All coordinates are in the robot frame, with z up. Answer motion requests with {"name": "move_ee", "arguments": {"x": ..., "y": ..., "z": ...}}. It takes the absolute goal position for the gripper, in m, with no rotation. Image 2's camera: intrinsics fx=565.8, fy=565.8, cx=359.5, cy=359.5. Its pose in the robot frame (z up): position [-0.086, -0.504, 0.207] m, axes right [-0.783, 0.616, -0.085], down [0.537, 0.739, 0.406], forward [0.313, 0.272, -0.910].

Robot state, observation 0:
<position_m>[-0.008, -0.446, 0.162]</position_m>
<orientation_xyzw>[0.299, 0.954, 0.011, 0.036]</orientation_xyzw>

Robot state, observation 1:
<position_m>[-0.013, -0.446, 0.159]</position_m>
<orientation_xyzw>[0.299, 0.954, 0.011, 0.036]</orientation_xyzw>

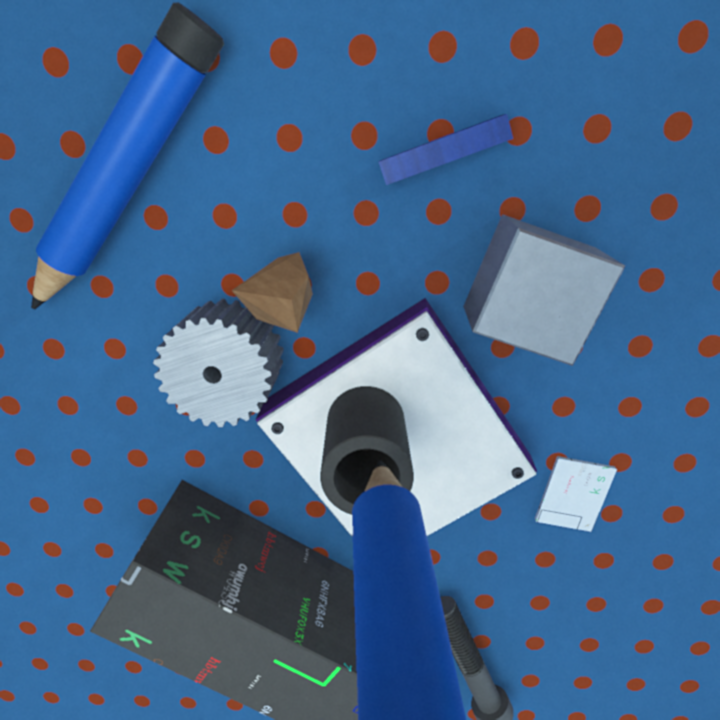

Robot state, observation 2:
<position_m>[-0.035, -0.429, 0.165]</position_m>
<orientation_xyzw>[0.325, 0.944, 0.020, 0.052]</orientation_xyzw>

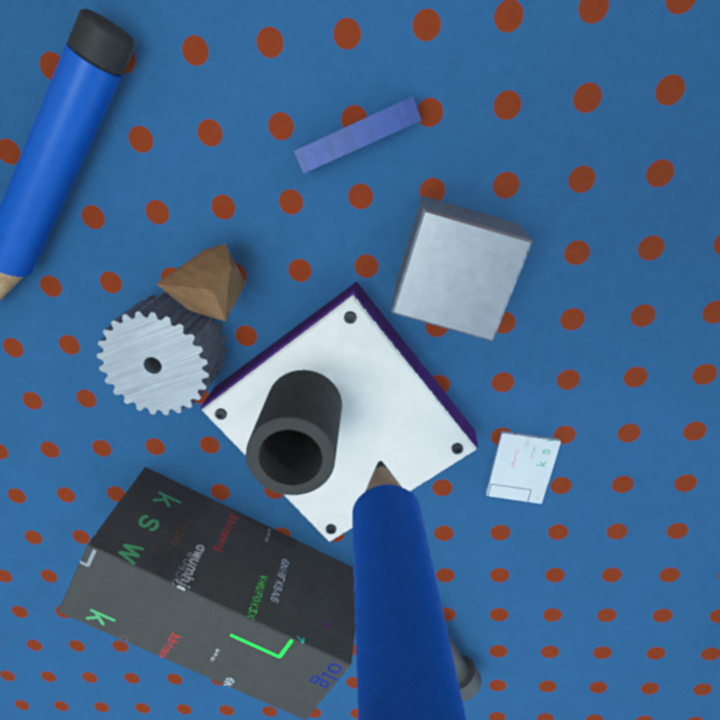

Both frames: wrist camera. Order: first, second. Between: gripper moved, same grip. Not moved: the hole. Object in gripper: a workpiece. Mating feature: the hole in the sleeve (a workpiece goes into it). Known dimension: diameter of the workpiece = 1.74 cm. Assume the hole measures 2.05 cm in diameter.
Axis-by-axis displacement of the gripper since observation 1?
[-0.022, 0.017, 0.006]
